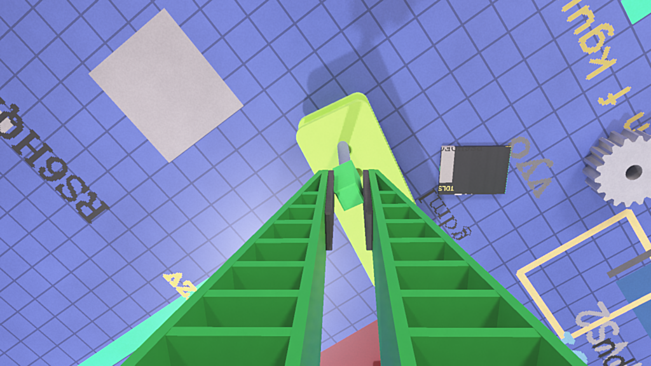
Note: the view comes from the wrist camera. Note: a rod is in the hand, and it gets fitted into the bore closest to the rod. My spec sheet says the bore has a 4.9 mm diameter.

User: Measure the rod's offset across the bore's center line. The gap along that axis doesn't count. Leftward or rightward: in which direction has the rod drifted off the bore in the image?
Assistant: Leftward
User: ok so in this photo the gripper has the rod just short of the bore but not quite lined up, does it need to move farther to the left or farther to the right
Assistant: farther to the right
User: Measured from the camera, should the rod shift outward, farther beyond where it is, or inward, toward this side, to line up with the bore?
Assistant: Outward
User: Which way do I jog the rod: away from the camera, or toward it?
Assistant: away
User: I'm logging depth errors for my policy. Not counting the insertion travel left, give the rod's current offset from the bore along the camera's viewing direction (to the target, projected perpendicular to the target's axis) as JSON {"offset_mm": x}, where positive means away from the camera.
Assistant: {"offset_mm": -2}
